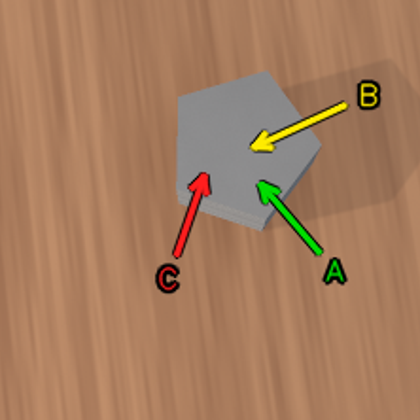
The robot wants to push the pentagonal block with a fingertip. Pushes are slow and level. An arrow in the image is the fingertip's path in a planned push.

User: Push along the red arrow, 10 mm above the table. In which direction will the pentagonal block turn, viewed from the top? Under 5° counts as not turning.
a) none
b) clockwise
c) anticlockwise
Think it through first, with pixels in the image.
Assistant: The push goes from [176, 254] to [204, 176].
In the image, it goes mostly up.
The center of mass is at [240, 153].
The push's line passes left of the center of mass.
Pushing up, left of the center of mass, turns it clockwise.
Answer: b
